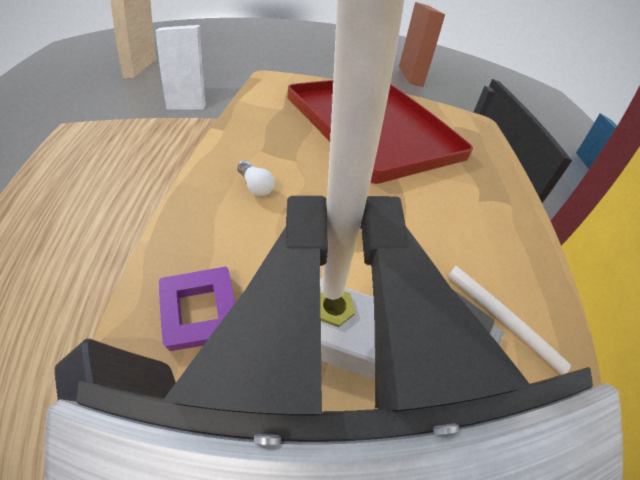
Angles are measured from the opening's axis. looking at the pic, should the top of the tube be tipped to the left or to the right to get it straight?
right
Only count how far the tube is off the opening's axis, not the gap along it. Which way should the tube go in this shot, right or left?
It should go right.
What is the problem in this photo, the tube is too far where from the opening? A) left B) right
A
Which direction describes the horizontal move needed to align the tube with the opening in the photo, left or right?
Right
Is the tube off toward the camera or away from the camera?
toward the camera
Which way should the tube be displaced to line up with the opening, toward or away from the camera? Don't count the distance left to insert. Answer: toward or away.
away
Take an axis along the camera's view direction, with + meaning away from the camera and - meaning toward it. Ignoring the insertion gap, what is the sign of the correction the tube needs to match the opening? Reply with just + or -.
+
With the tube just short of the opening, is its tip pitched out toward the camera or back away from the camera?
Back away from the camera
